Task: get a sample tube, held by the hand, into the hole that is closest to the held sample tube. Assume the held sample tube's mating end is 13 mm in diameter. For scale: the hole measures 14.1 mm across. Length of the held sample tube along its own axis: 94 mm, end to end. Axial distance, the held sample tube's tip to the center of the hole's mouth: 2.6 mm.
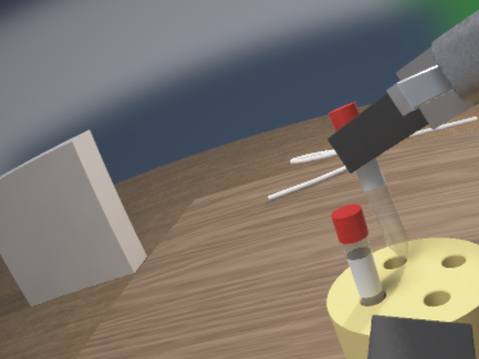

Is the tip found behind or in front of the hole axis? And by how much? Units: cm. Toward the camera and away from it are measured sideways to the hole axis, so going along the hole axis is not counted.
0.40 cm in front

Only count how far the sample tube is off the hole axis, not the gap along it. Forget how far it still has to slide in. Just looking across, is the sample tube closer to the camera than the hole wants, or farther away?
closer

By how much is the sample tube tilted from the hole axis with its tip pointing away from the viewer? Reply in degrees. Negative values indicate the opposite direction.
-8

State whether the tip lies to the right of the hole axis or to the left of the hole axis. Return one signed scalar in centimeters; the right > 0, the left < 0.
+0.67

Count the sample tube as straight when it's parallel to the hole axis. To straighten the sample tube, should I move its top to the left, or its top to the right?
Top to the right

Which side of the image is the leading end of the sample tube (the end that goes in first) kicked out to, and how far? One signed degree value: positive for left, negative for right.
-8°
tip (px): [405, 258]
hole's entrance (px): [394, 262]
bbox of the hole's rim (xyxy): [382, 256, 406, 268]
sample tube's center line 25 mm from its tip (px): [389, 220]
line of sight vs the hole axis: 62 degrees
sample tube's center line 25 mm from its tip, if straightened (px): [395, 220]
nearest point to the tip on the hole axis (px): [393, 258]
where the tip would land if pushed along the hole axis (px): [406, 262]
